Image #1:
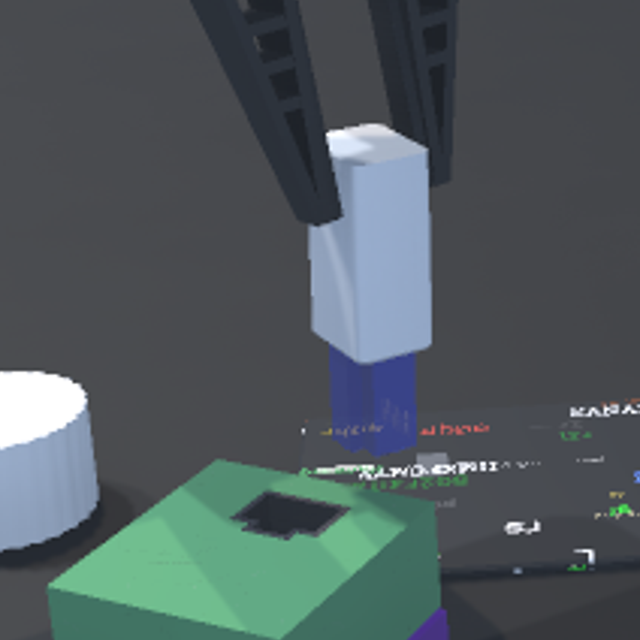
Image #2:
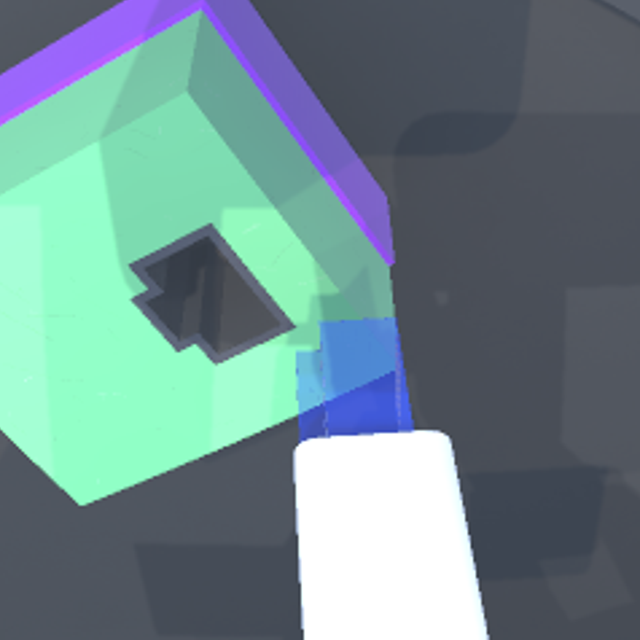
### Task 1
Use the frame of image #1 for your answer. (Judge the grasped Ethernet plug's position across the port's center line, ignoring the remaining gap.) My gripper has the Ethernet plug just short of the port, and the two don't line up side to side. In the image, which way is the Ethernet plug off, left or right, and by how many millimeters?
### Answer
Right, 13 mm
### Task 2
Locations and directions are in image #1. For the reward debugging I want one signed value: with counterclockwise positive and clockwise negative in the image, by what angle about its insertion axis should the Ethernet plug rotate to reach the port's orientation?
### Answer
30°
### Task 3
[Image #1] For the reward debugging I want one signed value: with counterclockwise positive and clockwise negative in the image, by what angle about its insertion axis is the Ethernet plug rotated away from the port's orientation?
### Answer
-30°
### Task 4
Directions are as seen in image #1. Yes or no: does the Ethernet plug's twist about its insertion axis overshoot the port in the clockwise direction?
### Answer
Yes
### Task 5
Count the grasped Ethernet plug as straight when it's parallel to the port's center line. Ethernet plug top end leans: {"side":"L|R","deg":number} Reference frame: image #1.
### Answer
{"side":"R","deg":2}
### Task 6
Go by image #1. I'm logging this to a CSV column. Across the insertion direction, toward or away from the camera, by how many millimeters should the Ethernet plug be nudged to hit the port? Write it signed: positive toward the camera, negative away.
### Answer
4
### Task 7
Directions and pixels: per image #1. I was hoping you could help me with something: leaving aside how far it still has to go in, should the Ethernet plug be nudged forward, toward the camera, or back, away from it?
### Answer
forward
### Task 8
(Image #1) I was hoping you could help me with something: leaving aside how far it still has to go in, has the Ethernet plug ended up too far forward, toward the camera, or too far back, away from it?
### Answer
back
